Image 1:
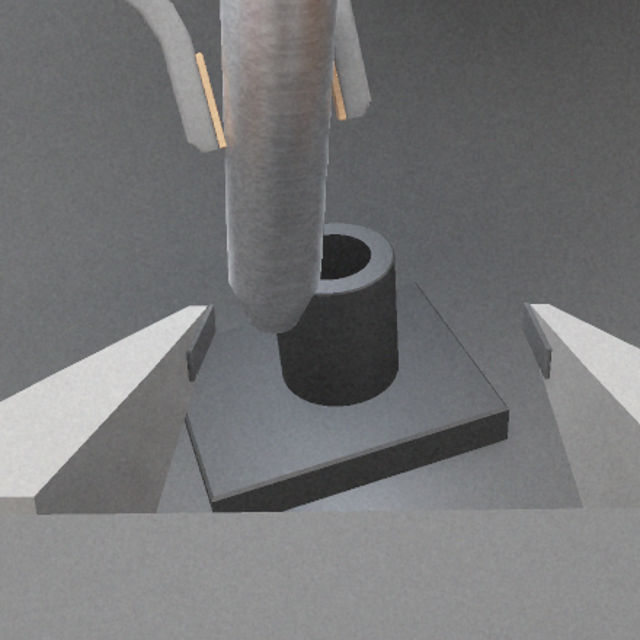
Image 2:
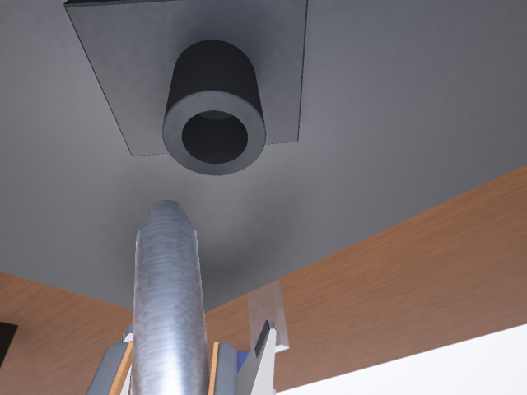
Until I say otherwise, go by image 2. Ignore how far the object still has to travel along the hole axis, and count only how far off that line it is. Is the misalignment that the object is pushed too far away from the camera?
Yes
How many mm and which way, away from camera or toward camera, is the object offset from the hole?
26.7 mm away from the camera.
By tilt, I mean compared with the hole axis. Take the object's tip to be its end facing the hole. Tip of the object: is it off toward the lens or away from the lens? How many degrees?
Toward the lens, 4.5°
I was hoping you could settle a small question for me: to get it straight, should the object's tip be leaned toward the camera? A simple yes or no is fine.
No
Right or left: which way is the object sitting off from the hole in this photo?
left
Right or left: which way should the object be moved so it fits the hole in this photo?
right
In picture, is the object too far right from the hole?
No
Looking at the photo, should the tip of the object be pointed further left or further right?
It should be pointed further right.
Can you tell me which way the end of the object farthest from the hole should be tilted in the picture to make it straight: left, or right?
Left
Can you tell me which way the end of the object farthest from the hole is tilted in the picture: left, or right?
Right
